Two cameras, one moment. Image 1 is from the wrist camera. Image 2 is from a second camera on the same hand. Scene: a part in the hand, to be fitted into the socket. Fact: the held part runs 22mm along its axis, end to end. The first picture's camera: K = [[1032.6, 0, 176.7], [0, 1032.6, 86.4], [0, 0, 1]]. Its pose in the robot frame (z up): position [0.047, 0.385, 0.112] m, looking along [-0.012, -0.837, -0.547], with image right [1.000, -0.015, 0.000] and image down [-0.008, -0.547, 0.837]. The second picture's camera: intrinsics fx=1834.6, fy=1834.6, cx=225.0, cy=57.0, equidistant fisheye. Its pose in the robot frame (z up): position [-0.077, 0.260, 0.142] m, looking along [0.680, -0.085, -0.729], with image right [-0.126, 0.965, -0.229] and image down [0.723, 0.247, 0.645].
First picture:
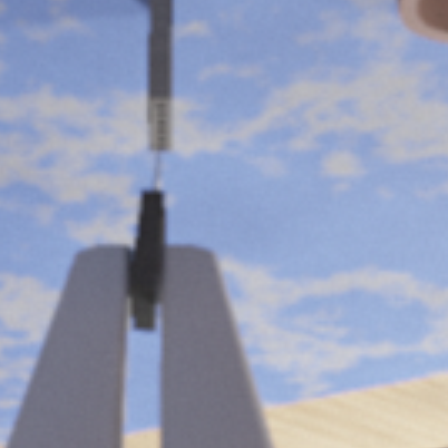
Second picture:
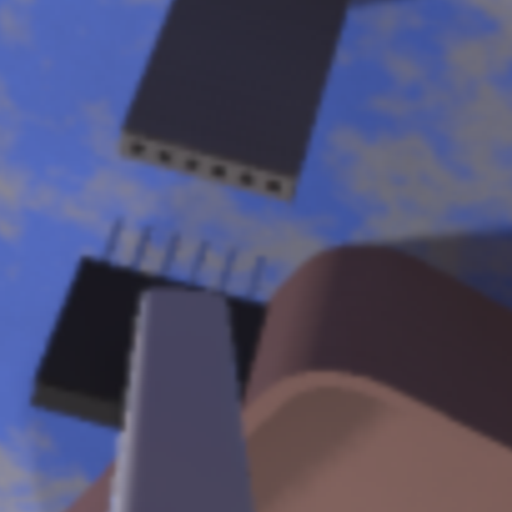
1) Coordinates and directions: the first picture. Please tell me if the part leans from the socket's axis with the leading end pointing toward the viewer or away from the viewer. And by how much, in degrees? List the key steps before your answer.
If it were straight, the part would be seen about 62° from end-on
It's seen about 61° from end-on
Its back end leans 62 - 61 = 1° toward the viewer, so its leading end points away from the viewer
Final answer: 1 degree away

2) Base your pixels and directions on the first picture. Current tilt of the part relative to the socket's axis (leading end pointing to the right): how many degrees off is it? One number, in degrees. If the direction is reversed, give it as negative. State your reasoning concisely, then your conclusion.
Leading end at (159, 174)
20 mm back along its center line: (144, 299)
If it were straight, that would be at (158, 300)
The difference has a component of 14.2 px to the left
At about 7.13 px/mm, that's 14.2 / 7.13 = 2.0 mm
Its back end leans asin(2.0 / 20) = 6° that way, so its leading end points to the right
Final answer: 6

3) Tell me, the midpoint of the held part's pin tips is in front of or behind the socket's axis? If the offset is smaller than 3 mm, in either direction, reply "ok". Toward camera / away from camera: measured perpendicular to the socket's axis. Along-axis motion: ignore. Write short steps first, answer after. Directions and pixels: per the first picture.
The first picture: leading end at (159, 174), socket at (160, 127)
The second picture: leading end at (190, 240), socket at (206, 168)
Let g be the gap along the axis, d the offset away from the first picture's camera, and s the offset to the right in the first picture
s ≈ 0.0 mm
In the first picture it looks 7.2 mm out along the axis: 0.86 g + 0.51 d = 7.2
In the second picture it looks 0.8 mm across the axis (right is positive): -1.0 d + 0.08 s = 0.8
Solving: g = 8.8 mm, d = -0.8 mm
Final answer: ok
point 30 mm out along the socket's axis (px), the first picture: (158, 310)
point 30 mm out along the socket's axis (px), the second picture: (116, 428)
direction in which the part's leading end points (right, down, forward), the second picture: [0.20, -0.57, 0.79]
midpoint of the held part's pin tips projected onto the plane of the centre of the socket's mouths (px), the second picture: (214, 170)
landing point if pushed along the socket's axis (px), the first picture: (160, 124)
